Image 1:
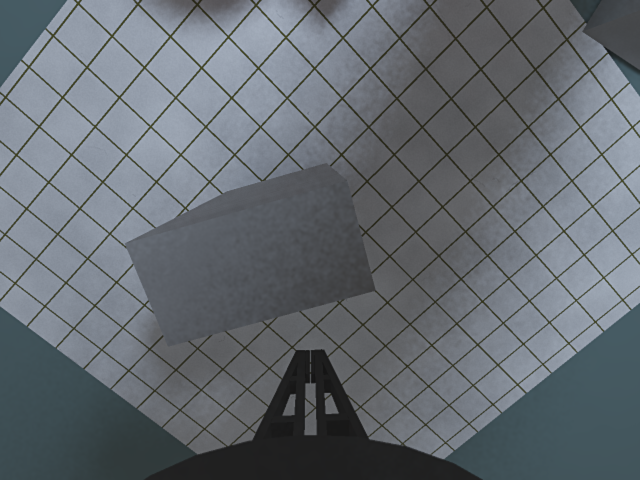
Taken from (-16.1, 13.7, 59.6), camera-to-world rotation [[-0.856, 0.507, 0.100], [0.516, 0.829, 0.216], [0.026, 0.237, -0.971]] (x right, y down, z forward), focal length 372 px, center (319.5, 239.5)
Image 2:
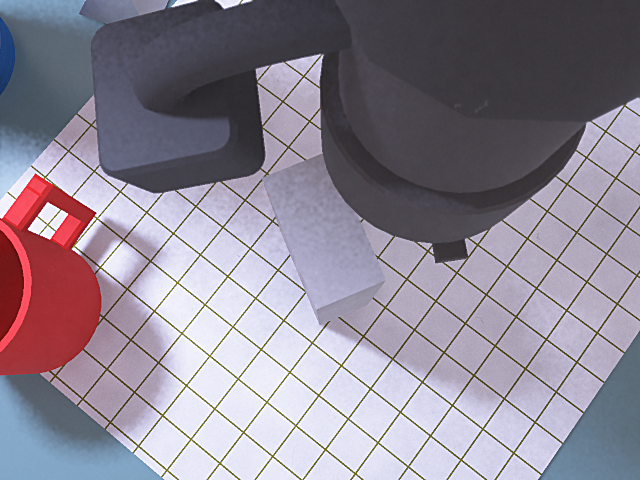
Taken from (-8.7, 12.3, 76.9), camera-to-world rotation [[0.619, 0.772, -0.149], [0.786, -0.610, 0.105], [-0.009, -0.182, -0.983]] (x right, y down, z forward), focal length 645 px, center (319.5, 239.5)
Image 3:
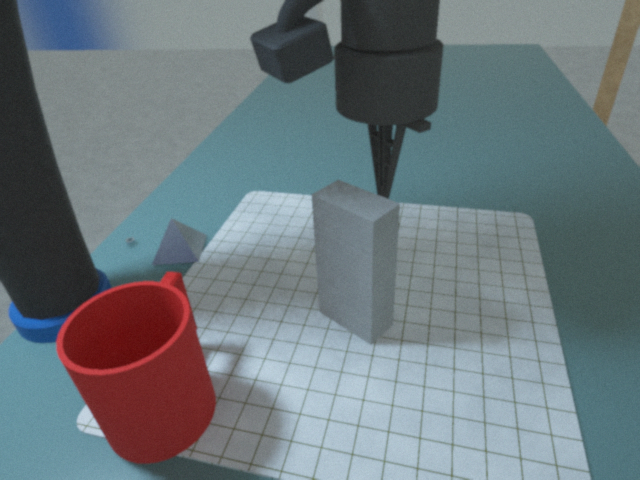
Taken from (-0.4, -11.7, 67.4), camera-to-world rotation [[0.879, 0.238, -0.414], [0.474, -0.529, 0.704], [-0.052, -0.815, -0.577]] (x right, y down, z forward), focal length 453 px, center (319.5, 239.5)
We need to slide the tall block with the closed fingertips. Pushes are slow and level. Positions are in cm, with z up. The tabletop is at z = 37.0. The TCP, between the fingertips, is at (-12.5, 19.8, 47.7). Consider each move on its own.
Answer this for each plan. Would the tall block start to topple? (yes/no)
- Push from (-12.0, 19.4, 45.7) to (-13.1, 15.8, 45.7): yes
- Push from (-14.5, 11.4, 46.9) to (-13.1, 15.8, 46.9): yes
